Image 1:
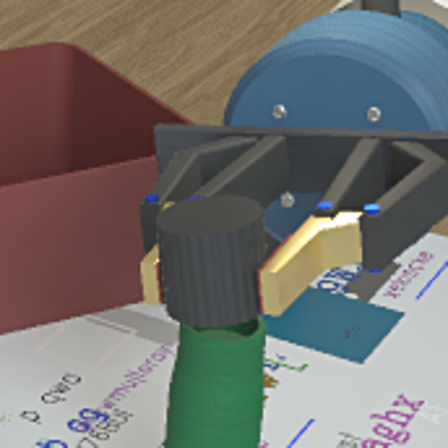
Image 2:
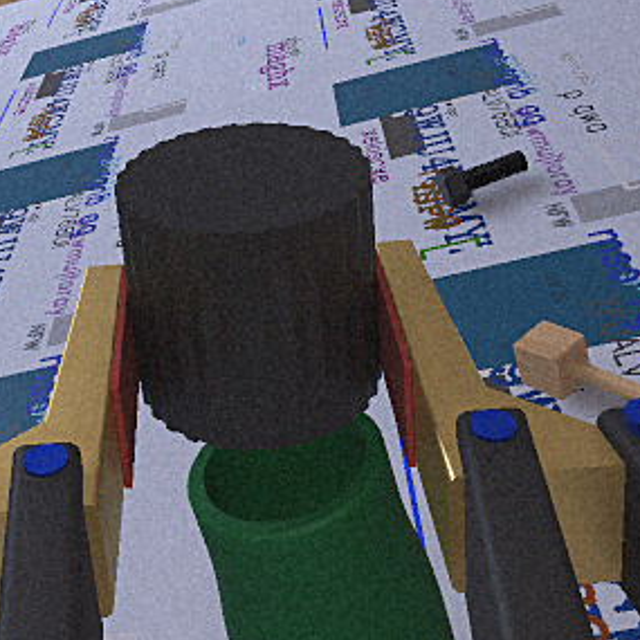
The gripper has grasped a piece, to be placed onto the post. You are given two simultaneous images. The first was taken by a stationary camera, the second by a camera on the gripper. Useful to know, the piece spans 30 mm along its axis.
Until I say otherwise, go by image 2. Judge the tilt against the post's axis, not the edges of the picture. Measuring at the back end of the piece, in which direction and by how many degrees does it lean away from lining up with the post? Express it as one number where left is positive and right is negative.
-11°
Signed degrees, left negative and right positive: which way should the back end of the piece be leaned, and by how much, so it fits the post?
-11°
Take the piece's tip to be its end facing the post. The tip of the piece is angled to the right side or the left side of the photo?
It is angled to the left side.
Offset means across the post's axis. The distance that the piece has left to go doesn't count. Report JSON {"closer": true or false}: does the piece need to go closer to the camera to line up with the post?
{"closer": true}
